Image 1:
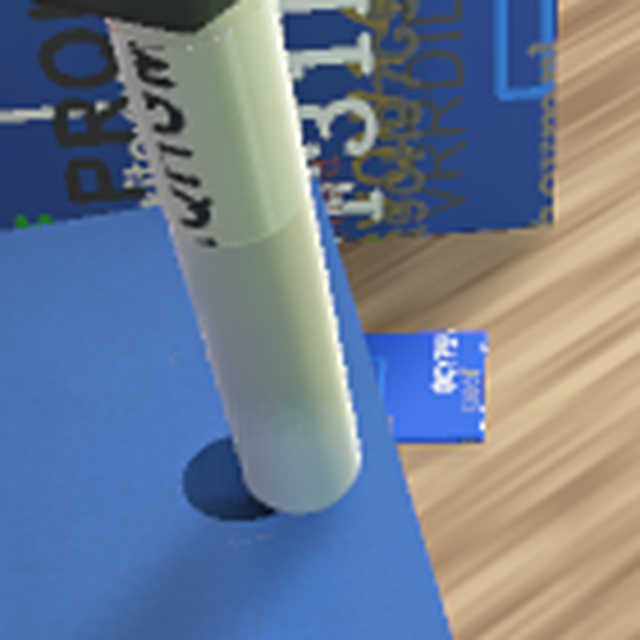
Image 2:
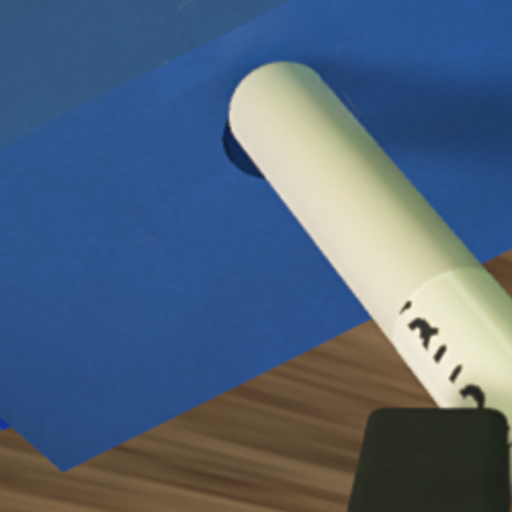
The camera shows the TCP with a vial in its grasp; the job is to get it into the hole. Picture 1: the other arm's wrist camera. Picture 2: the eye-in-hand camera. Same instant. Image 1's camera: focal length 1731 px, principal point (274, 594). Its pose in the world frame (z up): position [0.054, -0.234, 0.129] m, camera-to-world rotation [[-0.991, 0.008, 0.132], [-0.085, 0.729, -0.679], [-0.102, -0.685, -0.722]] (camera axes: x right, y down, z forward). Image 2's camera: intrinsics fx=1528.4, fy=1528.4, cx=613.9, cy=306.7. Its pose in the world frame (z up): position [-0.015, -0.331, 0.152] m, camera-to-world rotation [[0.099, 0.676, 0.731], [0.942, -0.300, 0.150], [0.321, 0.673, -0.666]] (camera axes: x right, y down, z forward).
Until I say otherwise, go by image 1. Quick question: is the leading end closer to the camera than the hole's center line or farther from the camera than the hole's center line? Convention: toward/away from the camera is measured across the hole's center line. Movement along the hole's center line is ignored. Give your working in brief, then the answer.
Image 1: leading end at (303, 468), hole at (246, 476)
Image 2: leading end at (273, 102), hole at (279, 135)
Let g be the gap along the axis, d the offset away from image 1's camera, and s the offset to the right in image 1
s ≈ 4.5 mm
In image 1 it looks -0.1 mm out along the axis: 0.74 g + 0.67 d - 0.01 s = -0.1
In image 2 it looks 0.3 mm across the axis (right is positive): -0.98 d - 0.21 s = 0.3
Solving: g = 1.1 mm, d = -1.3 mm
=> closer

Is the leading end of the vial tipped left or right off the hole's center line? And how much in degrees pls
right, 4 deg

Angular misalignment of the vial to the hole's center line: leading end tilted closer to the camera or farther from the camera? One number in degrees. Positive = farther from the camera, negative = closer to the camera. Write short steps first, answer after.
If it were straight, the vial would be seen about 48° from end-on
It's seen about 34° from end-on
Its rear end leans 48 - 34 = 14° closer to the camera, so its leading end points farther from the camera
=> 14
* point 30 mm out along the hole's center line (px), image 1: (195, 146)
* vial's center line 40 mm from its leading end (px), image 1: (211, 95)
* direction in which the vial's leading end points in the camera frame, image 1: [0.15, 0.48, 0.87]
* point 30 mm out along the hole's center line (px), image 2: (345, 361)
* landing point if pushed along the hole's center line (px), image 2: (271, 94)
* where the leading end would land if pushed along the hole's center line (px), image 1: (304, 479)
